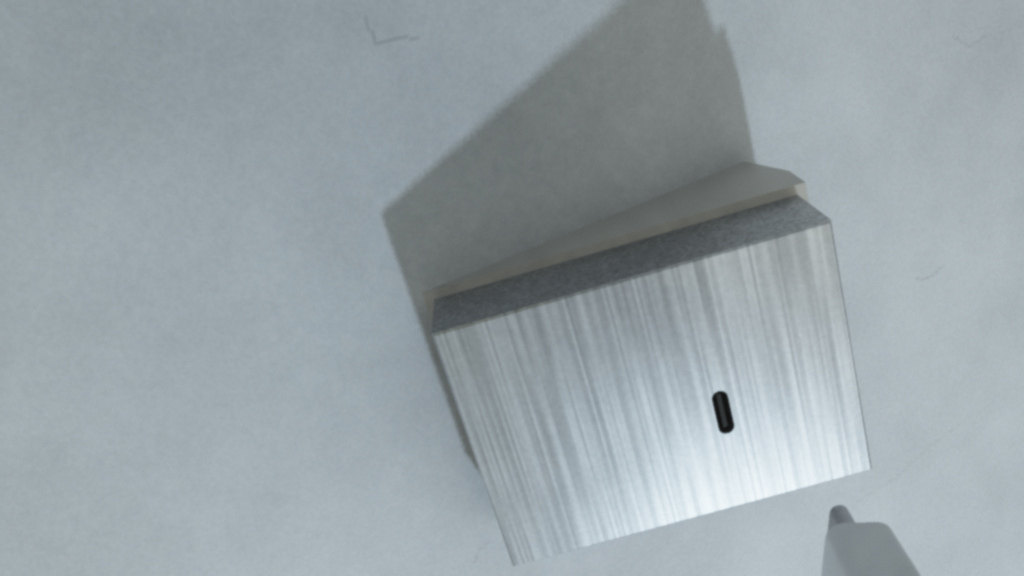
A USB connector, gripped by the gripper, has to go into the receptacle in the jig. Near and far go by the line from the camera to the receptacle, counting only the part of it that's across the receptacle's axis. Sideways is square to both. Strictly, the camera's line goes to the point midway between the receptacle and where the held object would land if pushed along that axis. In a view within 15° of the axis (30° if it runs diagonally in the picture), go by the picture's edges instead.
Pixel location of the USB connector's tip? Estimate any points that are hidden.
(836, 530)
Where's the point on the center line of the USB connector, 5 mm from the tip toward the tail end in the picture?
(848, 553)
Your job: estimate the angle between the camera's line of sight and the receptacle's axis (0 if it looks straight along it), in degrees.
32.6
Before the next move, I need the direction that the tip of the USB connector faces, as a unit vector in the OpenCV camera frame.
[0.01, -0.35, 0.94]
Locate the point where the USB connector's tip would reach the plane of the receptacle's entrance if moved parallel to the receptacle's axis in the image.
(754, 402)
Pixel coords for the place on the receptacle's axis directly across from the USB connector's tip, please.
(795, 542)
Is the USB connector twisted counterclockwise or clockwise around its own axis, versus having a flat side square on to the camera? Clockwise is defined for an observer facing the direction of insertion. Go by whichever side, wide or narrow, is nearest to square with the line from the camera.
Clockwise
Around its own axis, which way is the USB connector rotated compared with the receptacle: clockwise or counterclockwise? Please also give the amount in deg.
14.2 deg clockwise
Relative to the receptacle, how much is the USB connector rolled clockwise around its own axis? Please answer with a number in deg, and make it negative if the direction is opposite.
14.2
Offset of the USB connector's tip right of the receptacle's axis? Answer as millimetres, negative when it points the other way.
5.5
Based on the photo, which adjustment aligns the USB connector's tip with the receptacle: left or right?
Left
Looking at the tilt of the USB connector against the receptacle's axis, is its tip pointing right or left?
Right
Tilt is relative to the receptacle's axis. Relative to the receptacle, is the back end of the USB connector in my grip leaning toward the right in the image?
No
